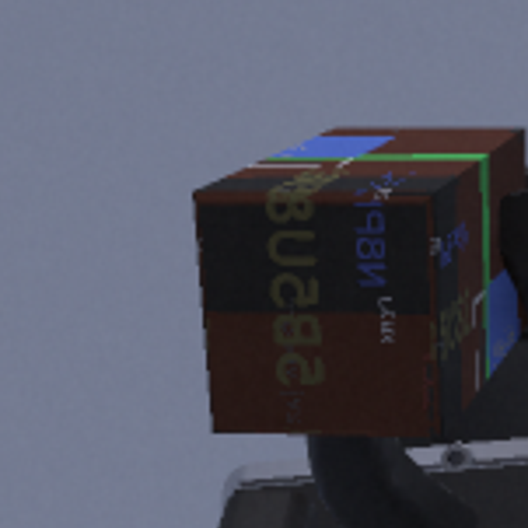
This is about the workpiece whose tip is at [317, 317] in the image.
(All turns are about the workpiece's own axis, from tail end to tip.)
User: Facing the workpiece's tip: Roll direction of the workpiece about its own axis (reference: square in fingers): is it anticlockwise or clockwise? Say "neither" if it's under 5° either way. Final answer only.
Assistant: clockwise
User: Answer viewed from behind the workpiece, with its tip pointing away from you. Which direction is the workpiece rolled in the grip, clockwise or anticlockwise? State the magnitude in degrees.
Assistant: anticlockwise, 6°
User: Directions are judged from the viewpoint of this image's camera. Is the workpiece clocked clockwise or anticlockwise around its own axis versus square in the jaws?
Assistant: clockwise
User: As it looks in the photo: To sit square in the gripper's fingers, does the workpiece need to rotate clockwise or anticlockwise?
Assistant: anticlockwise
